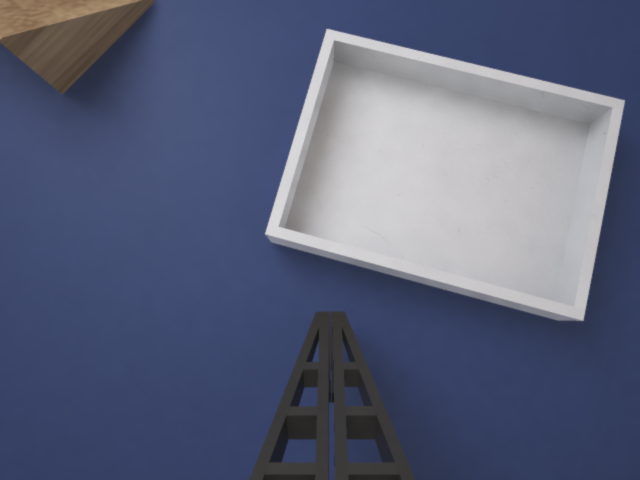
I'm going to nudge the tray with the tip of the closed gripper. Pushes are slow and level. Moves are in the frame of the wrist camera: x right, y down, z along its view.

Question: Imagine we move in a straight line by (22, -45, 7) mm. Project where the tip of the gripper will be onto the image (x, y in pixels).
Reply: (388, 196)

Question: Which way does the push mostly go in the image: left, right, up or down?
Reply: up

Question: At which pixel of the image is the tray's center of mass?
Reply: (439, 176)

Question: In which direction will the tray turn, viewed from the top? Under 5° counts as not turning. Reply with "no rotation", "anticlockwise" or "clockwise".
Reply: clockwise

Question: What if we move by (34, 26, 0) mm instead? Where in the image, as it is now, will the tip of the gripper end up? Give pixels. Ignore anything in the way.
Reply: (422, 385)
